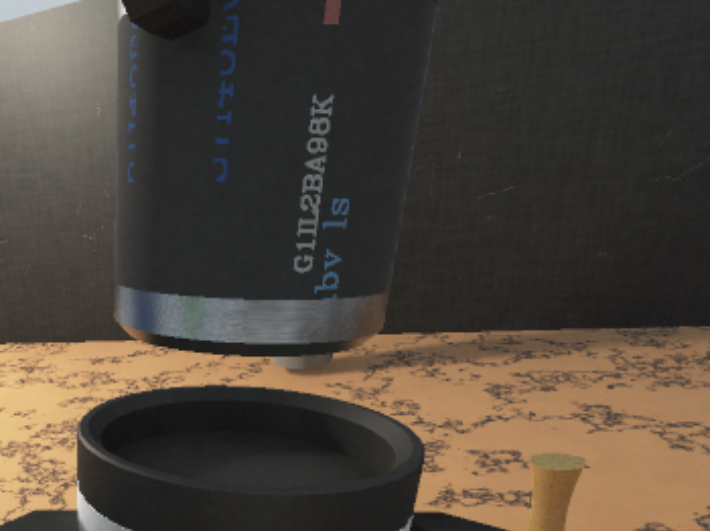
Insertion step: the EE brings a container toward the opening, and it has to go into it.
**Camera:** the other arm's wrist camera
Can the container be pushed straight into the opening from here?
Yes. It's lined up and straight, so push it straight in.

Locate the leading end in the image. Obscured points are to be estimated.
(242,332)

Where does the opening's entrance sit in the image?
(243,426)

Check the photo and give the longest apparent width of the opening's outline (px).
297 px

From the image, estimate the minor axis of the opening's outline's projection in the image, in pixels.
89 px

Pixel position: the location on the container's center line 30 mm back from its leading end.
(264,93)

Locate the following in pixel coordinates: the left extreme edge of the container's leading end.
(129,327)

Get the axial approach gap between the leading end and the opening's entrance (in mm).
14.8 mm

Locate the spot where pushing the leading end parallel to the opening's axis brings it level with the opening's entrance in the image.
(234,430)

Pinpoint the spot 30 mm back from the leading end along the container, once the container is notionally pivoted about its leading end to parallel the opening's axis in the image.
(263,93)

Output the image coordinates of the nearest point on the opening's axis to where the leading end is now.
(253,330)
